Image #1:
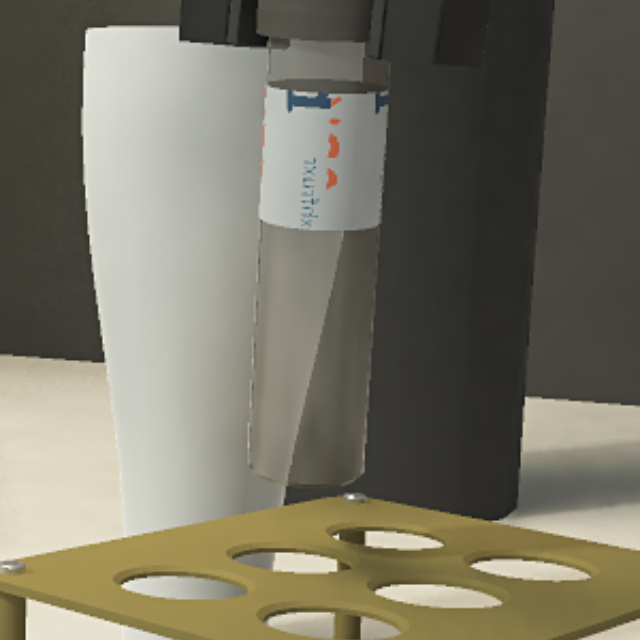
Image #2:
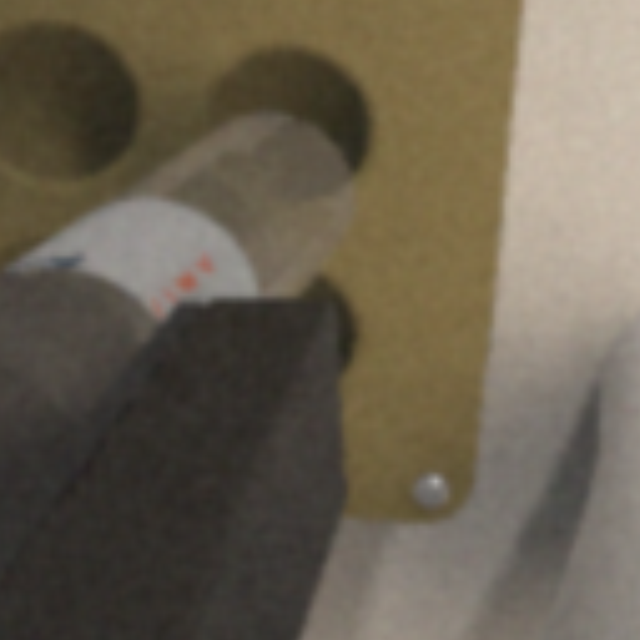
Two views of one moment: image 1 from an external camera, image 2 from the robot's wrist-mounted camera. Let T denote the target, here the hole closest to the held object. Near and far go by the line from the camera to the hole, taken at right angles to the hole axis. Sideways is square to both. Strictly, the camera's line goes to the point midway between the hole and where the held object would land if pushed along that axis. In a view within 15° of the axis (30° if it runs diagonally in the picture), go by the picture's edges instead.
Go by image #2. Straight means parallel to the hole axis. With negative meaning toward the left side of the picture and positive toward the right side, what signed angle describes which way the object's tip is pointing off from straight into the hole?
+7°
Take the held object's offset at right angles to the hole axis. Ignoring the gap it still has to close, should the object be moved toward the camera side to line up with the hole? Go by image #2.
Yes
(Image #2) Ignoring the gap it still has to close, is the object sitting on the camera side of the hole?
No
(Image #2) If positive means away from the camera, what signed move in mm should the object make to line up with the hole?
-2.6 mm
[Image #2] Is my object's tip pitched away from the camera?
Yes.
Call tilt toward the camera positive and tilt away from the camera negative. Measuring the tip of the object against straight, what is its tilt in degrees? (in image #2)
-4°
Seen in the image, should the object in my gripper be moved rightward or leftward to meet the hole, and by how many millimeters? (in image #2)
Leftward, 1.9 mm
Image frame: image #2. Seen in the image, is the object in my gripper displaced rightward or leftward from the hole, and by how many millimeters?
Rightward, 1.9 mm
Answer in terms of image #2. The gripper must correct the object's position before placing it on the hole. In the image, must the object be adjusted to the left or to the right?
To the left
